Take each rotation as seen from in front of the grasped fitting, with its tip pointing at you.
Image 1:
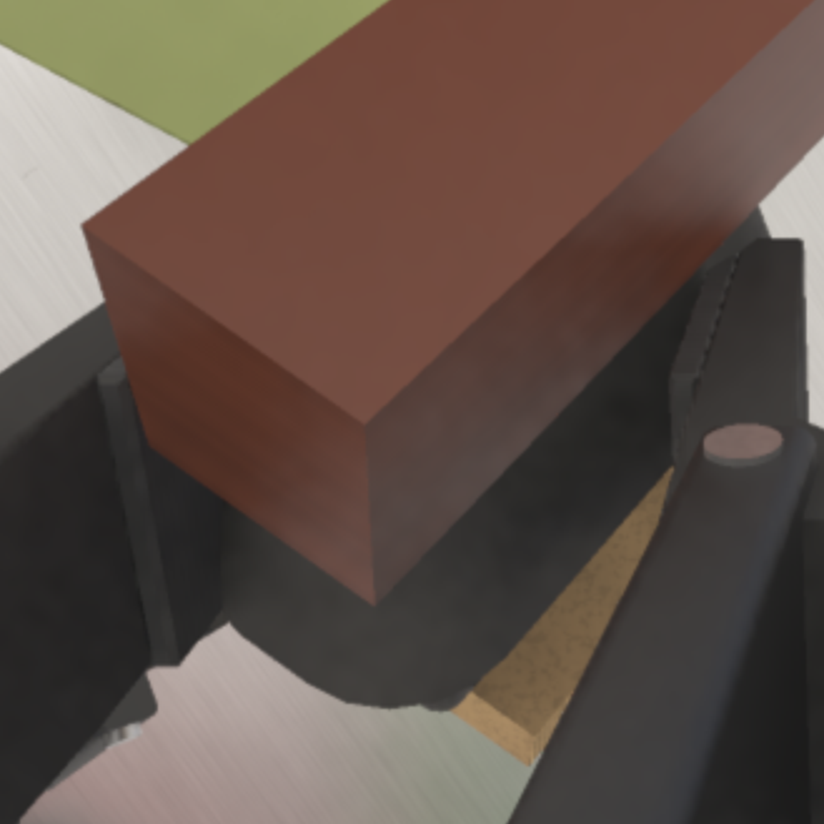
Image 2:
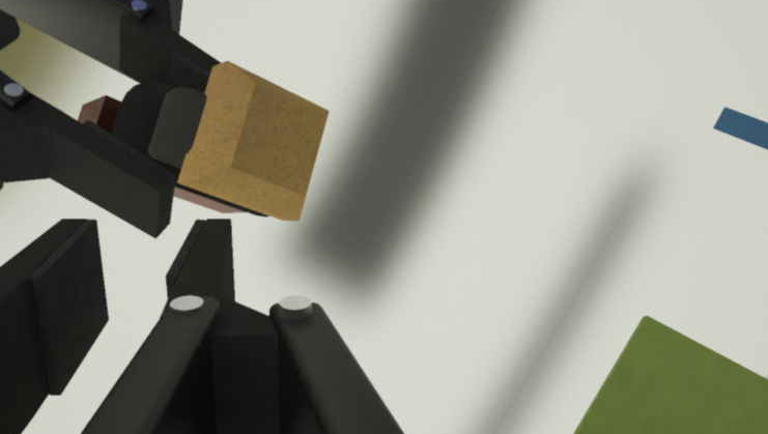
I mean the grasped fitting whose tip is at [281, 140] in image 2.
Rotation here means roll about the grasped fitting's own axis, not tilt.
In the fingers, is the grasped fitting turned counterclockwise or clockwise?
Counterclockwise

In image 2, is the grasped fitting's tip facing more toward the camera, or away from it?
Toward

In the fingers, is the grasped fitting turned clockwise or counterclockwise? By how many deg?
32 degrees counterclockwise
